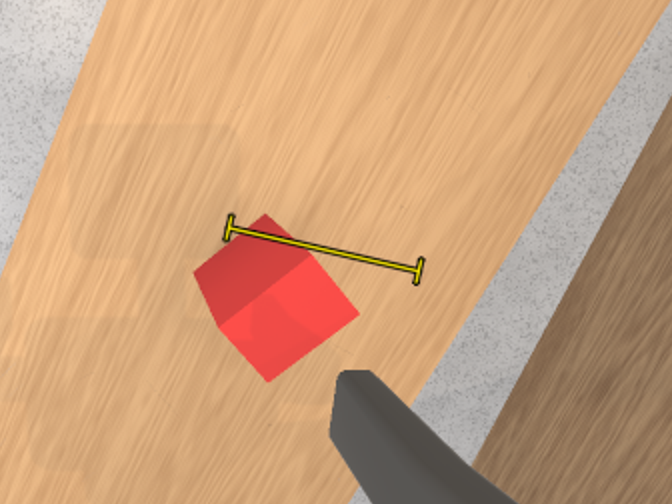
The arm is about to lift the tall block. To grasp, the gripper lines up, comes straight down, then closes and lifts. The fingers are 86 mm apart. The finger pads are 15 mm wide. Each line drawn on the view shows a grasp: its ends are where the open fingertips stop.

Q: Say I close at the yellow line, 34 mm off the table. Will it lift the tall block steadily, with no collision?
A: No
